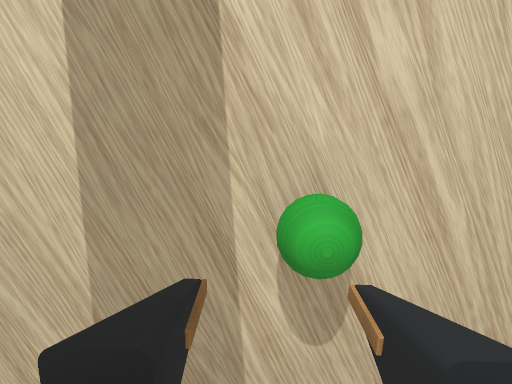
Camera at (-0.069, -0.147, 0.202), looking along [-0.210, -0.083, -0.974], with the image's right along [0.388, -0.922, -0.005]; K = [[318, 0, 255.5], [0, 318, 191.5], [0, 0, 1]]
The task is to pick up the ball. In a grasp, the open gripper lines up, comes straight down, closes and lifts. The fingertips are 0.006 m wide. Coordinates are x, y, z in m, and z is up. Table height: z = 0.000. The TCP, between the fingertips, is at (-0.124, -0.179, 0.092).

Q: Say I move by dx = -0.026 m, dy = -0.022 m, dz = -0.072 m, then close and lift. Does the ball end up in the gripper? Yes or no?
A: No

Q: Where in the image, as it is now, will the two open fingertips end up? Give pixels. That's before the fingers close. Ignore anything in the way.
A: (243, 273) and (329, 276)

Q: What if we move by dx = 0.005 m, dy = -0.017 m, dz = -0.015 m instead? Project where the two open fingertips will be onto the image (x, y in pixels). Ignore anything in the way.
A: (252, 271) and (378, 276)

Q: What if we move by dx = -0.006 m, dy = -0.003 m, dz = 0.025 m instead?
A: (195, 345) and (368, 351)

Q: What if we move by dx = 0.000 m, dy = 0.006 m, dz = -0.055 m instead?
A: (212, 230) and (310, 233)

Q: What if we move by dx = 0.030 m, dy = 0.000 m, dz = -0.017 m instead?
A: (239, 203) and (369, 208)
